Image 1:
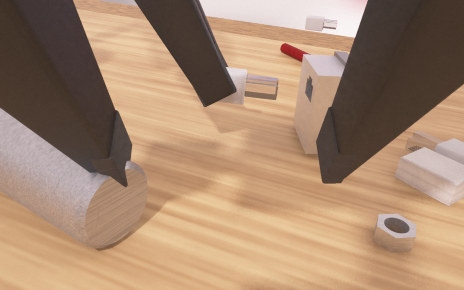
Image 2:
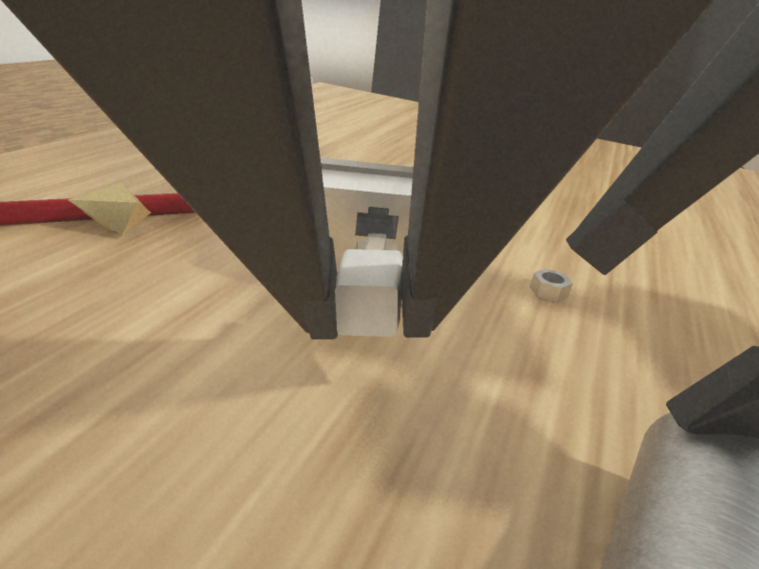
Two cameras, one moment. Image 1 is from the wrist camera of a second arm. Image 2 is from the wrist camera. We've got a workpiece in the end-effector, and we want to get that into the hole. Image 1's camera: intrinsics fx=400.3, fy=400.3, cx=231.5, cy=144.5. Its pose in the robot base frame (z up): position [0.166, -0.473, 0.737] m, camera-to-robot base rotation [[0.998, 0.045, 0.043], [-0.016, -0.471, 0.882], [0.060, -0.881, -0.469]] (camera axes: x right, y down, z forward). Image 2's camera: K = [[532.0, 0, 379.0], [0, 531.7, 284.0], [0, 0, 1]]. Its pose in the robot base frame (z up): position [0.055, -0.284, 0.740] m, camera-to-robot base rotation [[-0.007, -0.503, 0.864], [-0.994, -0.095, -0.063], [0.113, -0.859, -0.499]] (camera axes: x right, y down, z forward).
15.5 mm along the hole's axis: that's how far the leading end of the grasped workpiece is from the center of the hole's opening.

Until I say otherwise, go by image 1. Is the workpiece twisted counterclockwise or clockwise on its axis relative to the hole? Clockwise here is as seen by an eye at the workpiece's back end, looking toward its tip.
Counterclockwise

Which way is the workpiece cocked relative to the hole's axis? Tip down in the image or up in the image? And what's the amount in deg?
4° down

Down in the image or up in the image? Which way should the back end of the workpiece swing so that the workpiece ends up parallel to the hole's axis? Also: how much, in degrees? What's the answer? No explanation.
4° down

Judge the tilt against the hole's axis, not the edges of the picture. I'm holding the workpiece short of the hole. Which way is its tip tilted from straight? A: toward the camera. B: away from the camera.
A

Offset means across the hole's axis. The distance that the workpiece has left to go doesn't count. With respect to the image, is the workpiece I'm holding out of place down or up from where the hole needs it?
down

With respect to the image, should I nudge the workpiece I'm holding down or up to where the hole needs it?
up
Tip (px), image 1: (276, 90)
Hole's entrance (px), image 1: (309, 89)
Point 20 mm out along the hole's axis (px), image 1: (267, 87)
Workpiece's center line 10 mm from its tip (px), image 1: (255, 88)
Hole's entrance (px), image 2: (376, 225)
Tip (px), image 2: (377, 251)
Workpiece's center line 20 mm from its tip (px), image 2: (371, 282)
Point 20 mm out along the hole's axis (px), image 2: (378, 254)
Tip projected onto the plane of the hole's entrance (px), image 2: (376, 229)
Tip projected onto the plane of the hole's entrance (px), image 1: (308, 92)

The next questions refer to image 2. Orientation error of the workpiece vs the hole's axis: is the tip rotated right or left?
Right

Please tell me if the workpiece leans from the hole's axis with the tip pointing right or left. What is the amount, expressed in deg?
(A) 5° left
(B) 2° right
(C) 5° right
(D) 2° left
C
